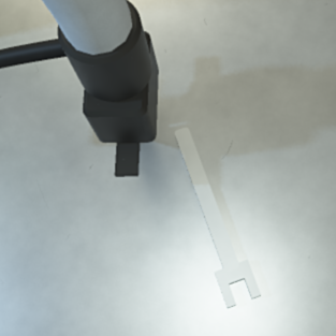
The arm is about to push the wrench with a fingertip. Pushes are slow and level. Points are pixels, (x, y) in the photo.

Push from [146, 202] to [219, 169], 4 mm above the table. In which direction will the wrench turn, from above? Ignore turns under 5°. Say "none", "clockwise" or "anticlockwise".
clockwise

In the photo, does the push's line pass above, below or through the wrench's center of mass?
Above it

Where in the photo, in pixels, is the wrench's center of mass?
[213, 219]

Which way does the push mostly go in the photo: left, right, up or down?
right
